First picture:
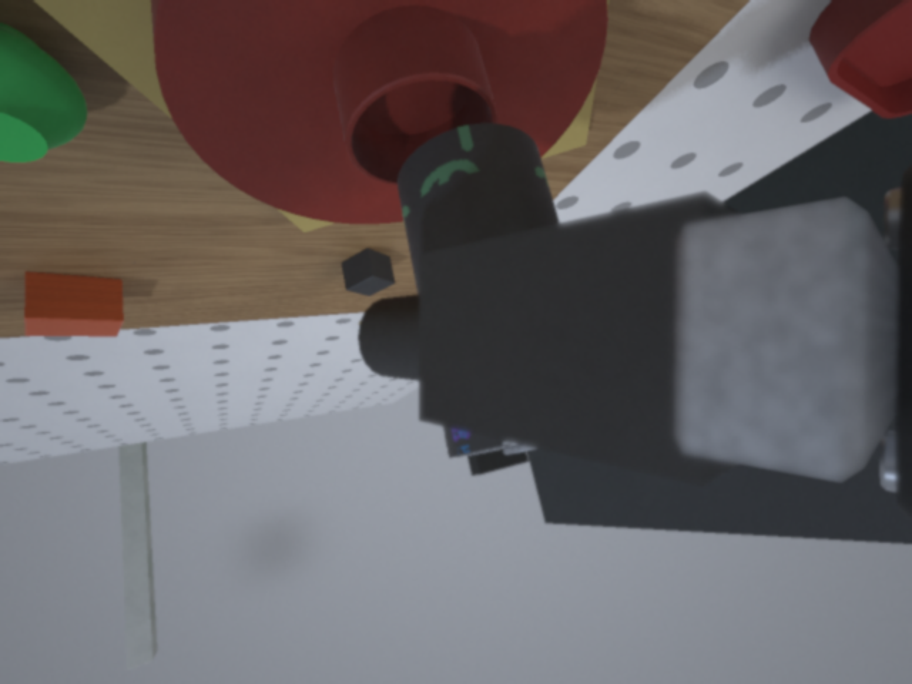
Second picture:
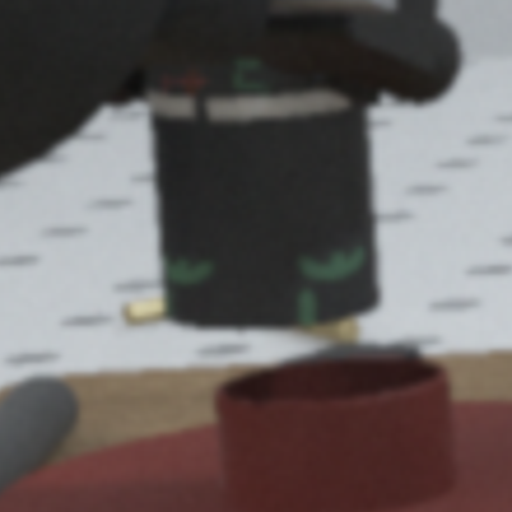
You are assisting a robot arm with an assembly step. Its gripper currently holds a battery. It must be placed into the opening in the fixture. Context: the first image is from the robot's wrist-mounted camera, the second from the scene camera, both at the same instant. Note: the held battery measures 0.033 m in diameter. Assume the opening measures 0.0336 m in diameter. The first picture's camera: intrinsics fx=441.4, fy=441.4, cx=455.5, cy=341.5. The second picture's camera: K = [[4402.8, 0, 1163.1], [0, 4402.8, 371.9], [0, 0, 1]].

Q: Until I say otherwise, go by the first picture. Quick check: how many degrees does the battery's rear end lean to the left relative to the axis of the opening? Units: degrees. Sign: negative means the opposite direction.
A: 1

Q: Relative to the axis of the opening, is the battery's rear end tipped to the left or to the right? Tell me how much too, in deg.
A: Left, 1°

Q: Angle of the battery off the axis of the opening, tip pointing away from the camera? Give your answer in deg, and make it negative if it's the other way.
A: 1
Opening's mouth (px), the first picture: (423,139)
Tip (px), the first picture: (468,175)
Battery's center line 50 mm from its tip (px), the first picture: (518,387)
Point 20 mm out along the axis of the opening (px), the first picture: (441,214)
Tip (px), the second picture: (273,311)
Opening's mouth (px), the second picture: (331,379)
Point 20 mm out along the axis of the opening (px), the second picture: (320,253)
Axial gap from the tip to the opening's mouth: 11.8 mm
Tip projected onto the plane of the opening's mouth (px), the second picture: (280,386)
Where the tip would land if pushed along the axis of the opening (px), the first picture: (456,132)
